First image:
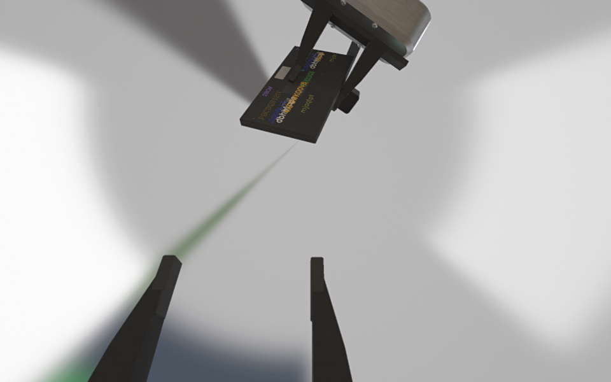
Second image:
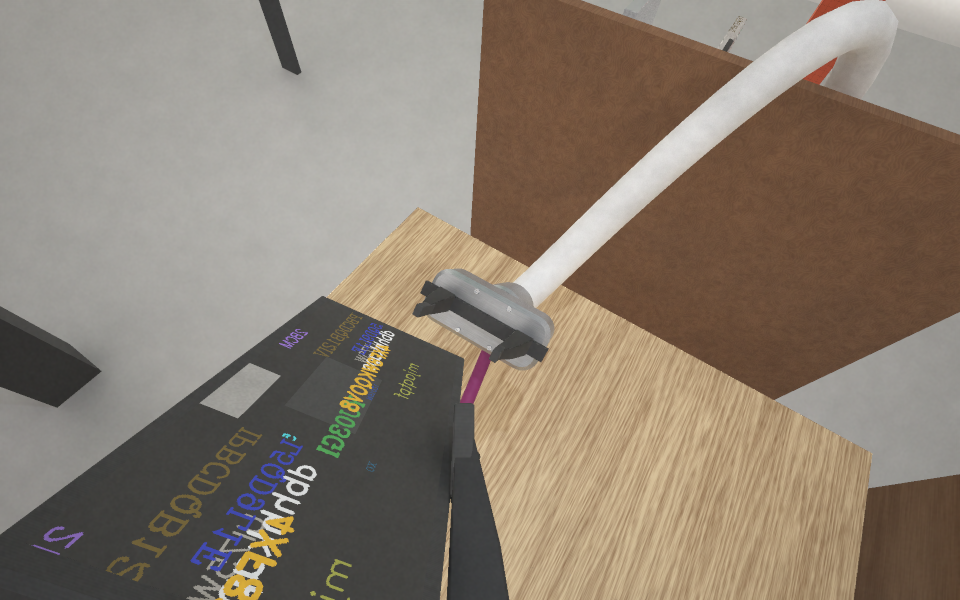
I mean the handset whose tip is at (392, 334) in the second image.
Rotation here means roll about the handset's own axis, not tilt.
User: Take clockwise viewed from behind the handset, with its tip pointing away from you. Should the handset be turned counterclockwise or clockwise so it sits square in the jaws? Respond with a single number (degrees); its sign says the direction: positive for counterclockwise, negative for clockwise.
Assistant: 25
